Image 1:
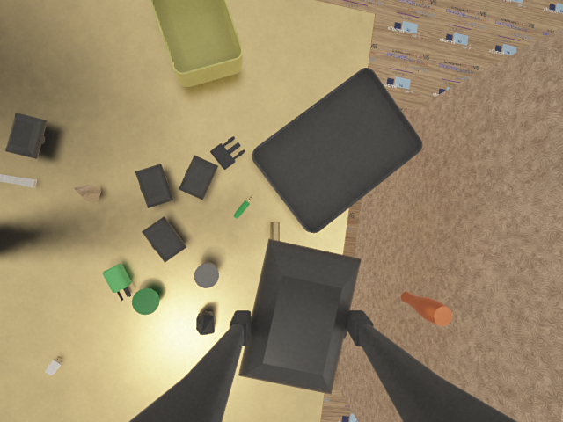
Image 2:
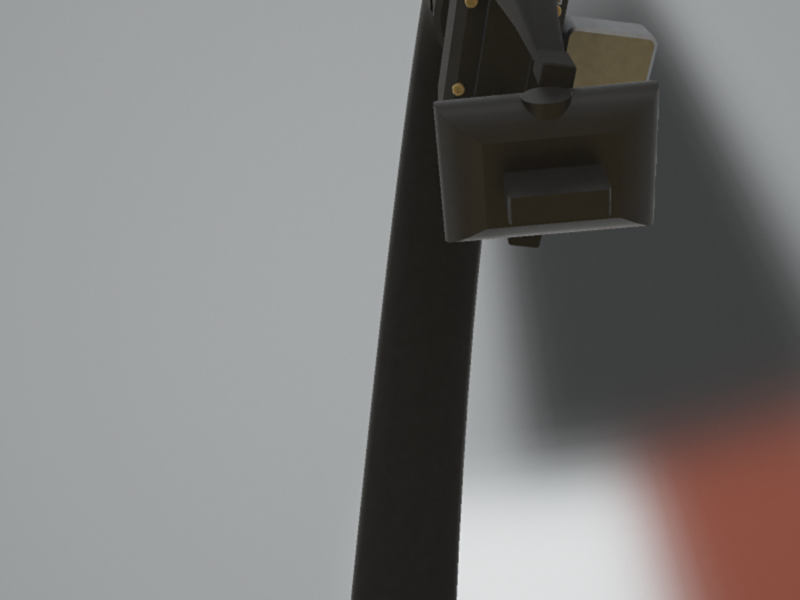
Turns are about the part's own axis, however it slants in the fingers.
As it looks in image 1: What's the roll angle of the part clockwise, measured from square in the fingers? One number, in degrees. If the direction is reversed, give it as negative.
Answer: 13

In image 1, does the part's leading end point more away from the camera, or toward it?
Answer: away

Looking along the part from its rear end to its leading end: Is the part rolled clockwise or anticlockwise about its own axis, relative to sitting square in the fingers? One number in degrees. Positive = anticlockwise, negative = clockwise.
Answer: -13
